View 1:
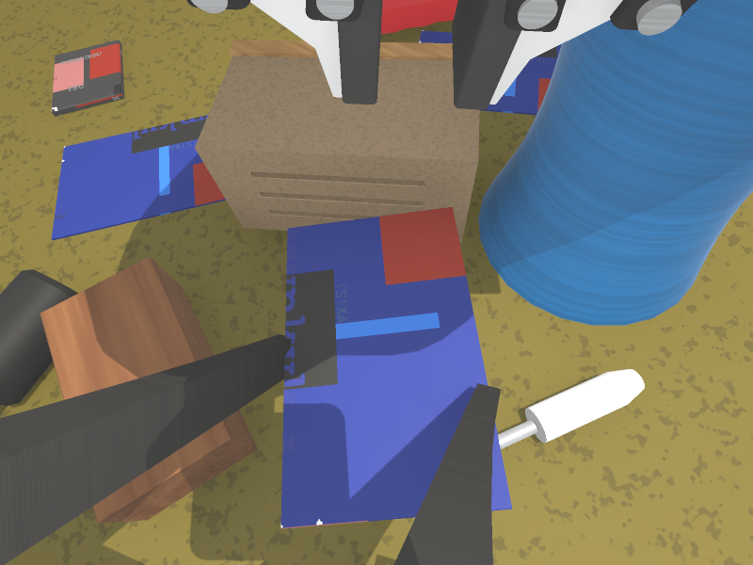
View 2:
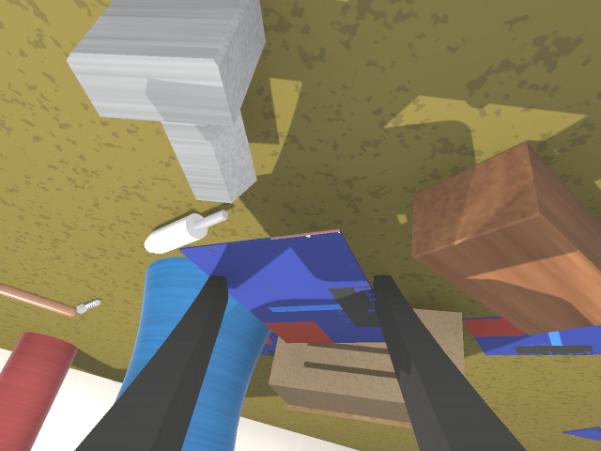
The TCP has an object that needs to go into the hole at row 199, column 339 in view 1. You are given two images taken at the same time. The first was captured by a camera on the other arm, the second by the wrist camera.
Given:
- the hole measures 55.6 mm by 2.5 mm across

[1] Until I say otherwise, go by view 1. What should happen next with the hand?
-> Tilt the object's back end 11° left and 3° away from the camera, pivoting on its tip. Roll it 3° clockwise, as seen from its back end. Shift the object 11 mm left and 3 mm away from the camera. Then slide it straight in.

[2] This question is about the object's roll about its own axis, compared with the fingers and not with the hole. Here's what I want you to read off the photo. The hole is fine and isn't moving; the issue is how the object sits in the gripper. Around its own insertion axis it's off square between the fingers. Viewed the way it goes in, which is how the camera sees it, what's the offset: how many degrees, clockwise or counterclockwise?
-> 8 degrees clockwise
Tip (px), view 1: [369, 218]
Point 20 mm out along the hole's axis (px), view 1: [329, 250]
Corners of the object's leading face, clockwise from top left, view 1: [291, 227], [448, 207], [448, 208], [292, 228]
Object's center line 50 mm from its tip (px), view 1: [382, 368]
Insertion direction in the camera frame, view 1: [0.12, -0.89, 0.44]
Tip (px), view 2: [341, 341]
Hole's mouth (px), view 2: [366, 349]
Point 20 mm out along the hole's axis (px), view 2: [363, 333]
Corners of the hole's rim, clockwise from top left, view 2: [308, 340], [429, 353], [429, 358], [307, 345]
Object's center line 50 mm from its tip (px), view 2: [298, 293]
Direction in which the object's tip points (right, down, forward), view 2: [0.38, 0.56, 0.74]
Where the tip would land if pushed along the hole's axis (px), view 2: [342, 347]
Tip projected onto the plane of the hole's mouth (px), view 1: [372, 200]
